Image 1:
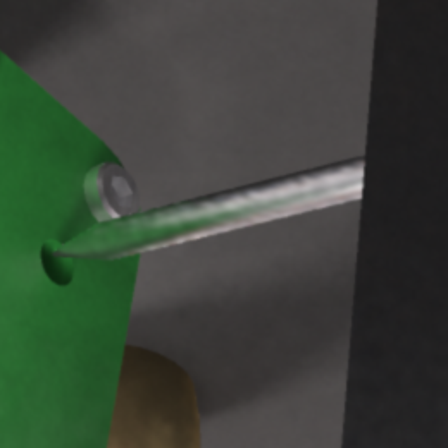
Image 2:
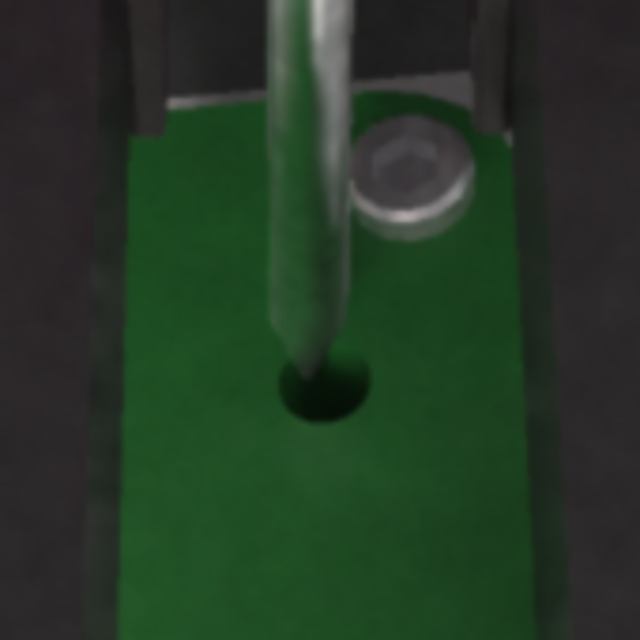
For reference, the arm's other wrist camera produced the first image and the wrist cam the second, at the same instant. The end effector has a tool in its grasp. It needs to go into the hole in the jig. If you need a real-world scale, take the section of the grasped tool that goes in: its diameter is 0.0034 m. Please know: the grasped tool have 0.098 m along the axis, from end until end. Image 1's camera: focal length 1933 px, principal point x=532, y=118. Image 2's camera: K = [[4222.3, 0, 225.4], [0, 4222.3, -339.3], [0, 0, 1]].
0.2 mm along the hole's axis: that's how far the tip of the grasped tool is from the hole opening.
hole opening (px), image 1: x=57, y=262
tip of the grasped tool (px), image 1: x=54, y=253
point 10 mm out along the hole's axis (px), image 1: x=150, y=226
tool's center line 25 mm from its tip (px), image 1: x=320, y=187
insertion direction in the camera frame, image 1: [-0.87, 0.33, 0.38]
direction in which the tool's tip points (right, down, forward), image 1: [-0.93, 0.23, 0.28]
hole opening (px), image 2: x=324, y=382
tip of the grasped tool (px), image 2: x=307, y=373
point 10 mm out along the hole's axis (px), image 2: x=291, y=256
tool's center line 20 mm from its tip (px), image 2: x=309, y=110
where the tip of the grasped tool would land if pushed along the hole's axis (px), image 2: x=308, y=376
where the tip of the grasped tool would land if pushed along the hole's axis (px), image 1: x=52, y=254

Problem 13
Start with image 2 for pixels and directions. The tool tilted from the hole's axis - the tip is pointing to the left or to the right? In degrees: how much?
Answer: left, 8.2°

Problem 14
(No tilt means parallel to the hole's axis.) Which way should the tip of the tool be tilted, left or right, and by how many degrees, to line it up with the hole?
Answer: Right, 8.2 degrees

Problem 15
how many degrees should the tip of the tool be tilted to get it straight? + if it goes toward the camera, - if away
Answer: +2.3°

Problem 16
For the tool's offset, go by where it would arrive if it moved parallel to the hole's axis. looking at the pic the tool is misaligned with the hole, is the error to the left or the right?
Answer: to the left

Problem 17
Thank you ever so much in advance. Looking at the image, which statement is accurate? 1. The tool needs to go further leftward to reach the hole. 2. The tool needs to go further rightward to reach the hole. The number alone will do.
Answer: 2

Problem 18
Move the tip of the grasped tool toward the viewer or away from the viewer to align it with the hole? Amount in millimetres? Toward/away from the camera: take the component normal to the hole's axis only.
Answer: toward, 0.6 mm
